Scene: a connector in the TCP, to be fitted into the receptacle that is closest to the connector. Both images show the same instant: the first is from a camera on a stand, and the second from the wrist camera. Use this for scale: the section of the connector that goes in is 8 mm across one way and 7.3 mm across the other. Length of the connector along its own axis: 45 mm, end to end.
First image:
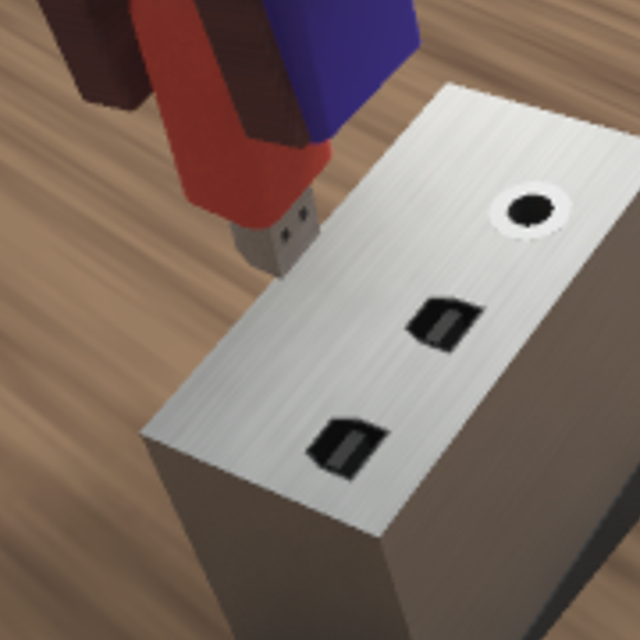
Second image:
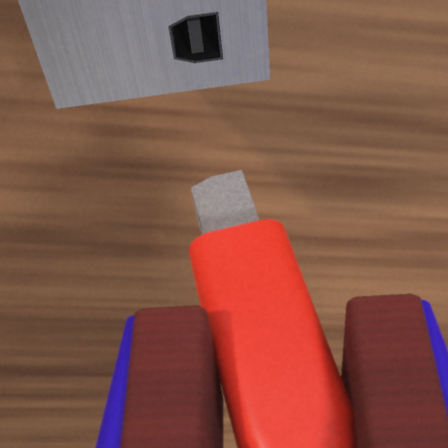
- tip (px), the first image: (276, 246)
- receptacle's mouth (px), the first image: (344, 445)
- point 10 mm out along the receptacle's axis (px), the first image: (328, 396)
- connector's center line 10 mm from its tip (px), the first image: (262, 187)
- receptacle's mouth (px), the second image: (196, 39)
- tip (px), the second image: (218, 194)
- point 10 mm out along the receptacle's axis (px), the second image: (200, 73)
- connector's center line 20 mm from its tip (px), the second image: (253, 308)
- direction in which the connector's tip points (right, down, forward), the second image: [-0.24, -0.77, 0.59]
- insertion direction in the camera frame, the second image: [-0.12, -0.77, 0.63]
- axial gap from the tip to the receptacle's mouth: 0.038 m
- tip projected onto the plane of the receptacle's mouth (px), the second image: (196, 42)
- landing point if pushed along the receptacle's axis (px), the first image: (342, 448)

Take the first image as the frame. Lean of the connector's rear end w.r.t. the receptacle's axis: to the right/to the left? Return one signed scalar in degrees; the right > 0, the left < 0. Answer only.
+3.1

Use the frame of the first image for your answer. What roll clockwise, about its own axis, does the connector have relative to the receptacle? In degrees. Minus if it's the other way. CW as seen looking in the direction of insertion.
0.0

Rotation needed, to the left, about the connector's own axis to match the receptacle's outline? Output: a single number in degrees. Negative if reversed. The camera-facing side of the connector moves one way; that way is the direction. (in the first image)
0.0

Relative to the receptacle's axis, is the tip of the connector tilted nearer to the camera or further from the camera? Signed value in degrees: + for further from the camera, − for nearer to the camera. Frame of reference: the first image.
+6.5

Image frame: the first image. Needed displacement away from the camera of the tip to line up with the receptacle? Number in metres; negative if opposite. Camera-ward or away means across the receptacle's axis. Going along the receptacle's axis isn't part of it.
0.000
